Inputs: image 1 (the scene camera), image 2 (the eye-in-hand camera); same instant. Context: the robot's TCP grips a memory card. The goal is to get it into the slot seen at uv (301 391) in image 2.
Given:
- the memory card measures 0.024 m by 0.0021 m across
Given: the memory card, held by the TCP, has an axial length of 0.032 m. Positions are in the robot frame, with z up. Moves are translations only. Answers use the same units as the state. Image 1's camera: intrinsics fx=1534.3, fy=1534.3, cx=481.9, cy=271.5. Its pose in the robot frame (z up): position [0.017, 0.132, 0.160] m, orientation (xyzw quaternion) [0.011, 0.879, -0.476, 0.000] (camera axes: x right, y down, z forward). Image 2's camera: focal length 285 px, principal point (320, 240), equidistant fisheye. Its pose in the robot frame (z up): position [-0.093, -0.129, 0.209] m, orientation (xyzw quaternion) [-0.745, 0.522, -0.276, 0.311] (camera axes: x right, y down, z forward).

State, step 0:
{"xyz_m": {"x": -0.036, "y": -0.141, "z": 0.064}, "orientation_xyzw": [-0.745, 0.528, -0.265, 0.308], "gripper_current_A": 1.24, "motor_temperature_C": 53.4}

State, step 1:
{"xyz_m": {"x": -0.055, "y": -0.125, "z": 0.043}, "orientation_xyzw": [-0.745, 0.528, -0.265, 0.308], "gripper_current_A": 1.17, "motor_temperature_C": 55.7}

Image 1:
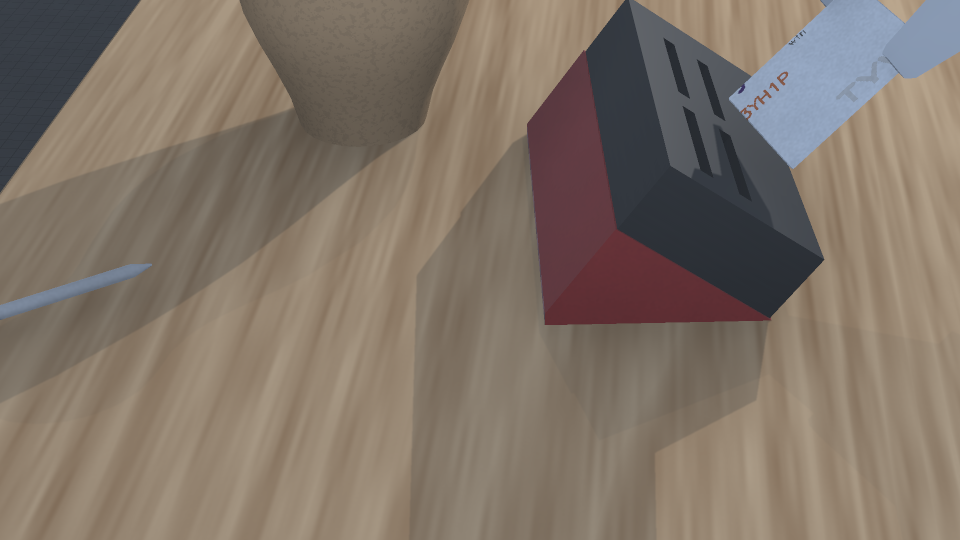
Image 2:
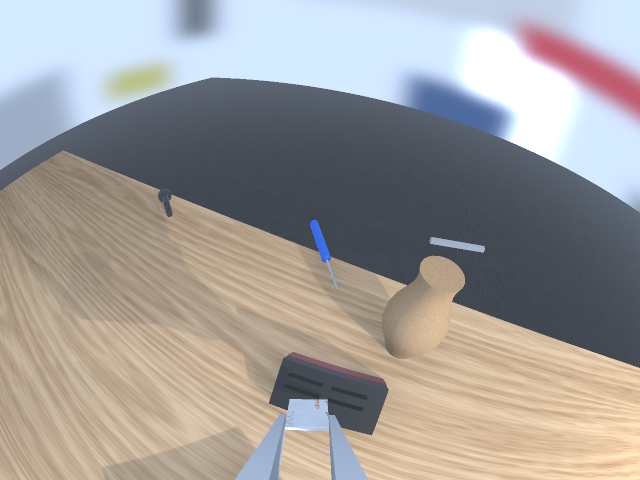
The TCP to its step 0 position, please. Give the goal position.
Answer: {"x": -0.036, "y": -0.141, "z": 0.064}

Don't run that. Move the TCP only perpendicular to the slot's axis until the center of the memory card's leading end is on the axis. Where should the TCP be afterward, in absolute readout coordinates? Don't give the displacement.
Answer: {"x": -0.053, "y": -0.118, "z": 0.045}

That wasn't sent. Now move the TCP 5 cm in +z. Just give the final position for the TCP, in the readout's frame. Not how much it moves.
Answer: {"x": -0.055, "y": -0.125, "z": 0.093}
